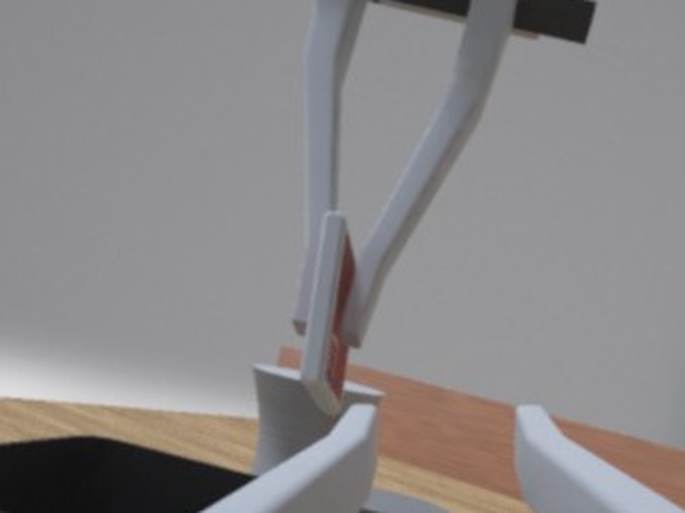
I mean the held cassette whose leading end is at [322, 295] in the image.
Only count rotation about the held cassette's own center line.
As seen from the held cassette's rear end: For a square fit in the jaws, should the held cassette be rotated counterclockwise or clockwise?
counterclockwise
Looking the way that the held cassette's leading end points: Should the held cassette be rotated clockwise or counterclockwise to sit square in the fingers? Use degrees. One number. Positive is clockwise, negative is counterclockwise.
-6
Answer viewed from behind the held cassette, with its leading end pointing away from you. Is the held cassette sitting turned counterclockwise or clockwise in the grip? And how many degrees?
clockwise, 6°
